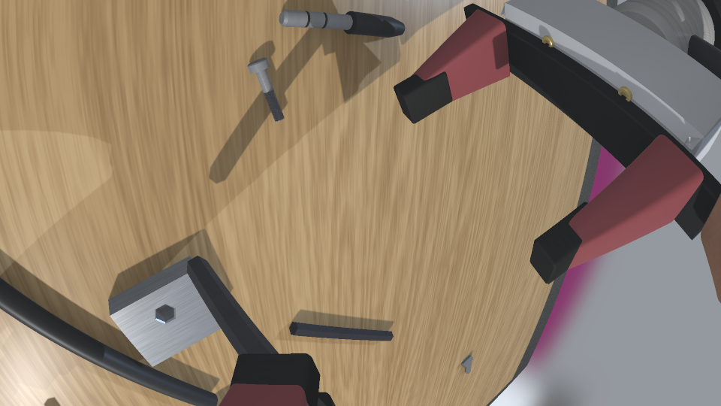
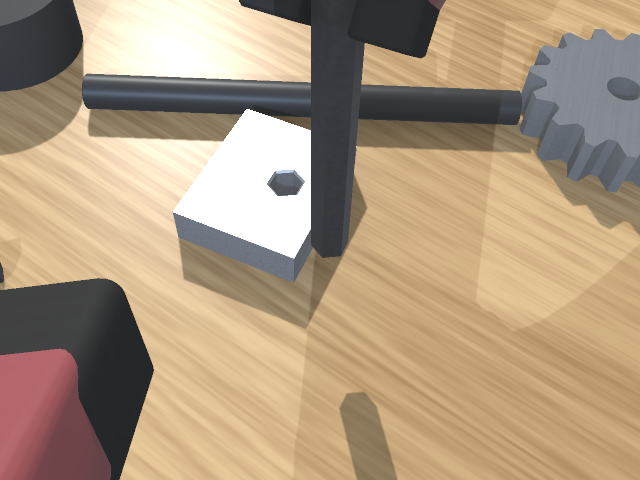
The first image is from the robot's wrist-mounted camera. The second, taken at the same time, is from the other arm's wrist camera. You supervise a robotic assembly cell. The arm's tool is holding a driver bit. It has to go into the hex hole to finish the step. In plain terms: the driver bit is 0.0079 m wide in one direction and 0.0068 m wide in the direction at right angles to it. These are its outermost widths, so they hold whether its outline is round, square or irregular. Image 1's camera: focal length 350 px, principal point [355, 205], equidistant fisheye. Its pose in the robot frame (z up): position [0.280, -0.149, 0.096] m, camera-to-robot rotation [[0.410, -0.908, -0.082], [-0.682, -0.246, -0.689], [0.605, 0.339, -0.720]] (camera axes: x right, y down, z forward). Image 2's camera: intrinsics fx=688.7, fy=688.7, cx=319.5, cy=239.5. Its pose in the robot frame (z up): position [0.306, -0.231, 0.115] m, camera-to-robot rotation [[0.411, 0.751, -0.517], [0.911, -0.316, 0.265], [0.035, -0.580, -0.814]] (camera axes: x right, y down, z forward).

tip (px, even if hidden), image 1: [196, 265]
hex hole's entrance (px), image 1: [165, 314]
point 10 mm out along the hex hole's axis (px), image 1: [170, 330]
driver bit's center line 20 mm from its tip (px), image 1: [217, 297]
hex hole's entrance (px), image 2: [285, 182]
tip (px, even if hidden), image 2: [329, 244]
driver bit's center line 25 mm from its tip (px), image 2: [332, 170]
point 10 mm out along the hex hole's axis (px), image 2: [285, 155]
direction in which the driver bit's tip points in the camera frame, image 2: [-0.01, 0.54, 0.84]
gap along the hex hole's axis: 11.6 mm
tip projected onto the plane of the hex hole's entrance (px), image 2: [327, 274]
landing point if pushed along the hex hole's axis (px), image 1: [188, 249]
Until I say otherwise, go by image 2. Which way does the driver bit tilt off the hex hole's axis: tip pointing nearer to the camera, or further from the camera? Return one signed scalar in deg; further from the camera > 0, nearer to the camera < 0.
3
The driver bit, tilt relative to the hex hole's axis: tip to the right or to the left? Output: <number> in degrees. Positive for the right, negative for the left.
1
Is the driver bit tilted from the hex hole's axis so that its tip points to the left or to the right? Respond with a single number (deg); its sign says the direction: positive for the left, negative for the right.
-1
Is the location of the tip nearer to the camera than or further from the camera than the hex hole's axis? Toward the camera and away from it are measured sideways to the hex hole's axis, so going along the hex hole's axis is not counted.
nearer
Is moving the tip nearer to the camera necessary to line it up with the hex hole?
no
